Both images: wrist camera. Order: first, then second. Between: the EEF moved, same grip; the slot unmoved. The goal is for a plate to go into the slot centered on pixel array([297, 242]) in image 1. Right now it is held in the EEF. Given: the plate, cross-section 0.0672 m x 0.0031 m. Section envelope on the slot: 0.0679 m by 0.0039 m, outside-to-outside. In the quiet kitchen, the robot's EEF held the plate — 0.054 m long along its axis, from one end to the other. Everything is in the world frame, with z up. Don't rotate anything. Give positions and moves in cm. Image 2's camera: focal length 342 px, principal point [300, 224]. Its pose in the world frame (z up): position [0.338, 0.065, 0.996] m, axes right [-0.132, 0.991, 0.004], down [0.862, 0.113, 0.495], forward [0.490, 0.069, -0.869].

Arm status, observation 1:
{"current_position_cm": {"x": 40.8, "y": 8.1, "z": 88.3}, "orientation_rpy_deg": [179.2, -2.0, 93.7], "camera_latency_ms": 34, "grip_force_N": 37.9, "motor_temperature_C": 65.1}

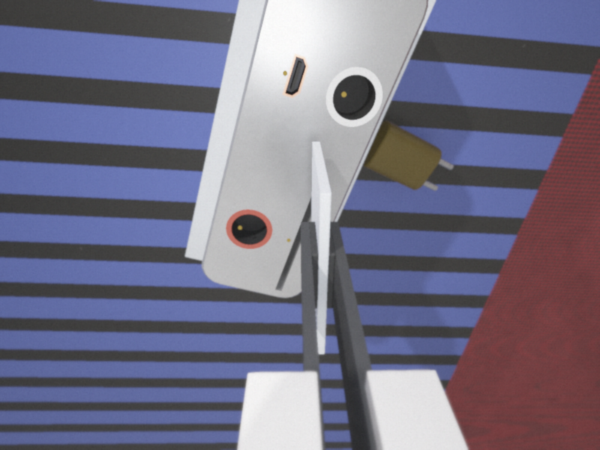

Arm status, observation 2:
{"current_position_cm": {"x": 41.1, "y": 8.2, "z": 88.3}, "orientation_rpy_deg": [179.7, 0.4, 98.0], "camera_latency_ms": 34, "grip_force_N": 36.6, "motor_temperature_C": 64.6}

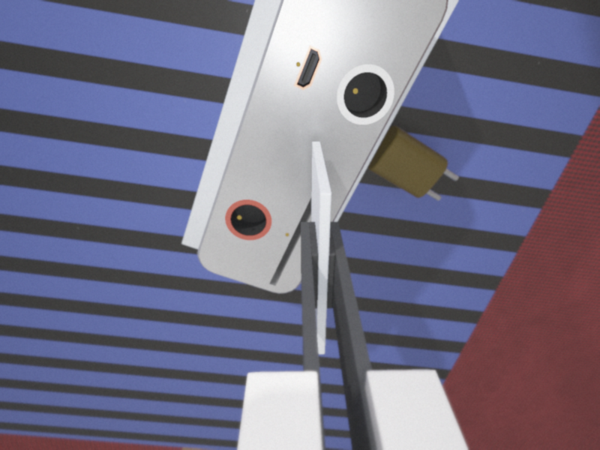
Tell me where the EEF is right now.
{"x": 41.1, "y": 8.2, "z": 88.3}
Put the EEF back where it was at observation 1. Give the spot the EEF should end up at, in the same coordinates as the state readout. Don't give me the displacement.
{"x": 40.8, "y": 8.1, "z": 88.3}
